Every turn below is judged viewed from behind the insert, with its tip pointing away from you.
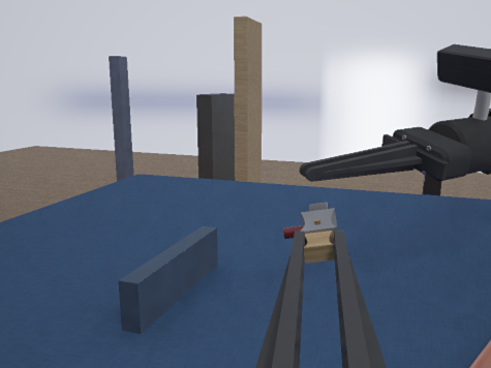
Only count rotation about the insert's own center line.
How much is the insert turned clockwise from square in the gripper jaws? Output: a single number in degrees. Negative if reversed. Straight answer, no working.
-8
